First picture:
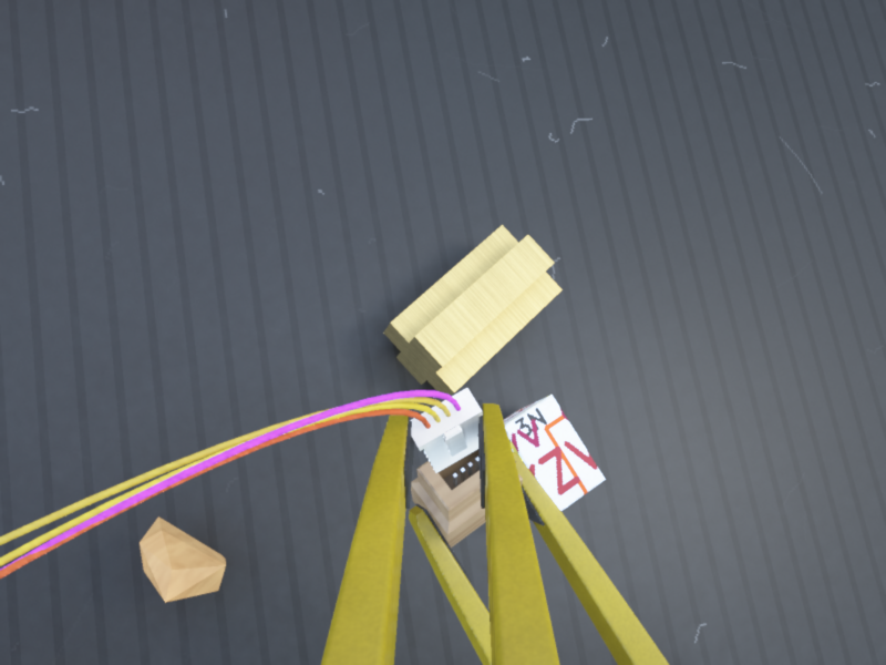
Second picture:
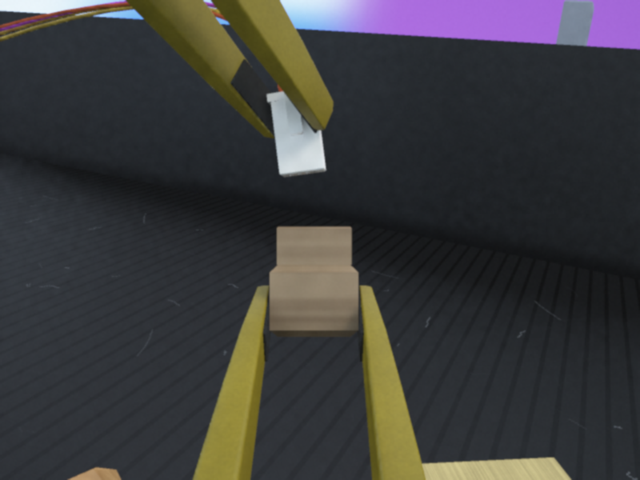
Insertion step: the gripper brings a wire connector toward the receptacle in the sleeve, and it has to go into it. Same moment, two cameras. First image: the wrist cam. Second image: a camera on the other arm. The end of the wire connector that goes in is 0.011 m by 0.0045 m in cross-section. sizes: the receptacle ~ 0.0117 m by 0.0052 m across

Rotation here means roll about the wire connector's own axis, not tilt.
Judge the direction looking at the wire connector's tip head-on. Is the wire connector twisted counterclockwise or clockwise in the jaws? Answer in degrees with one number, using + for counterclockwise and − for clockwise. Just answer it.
-29
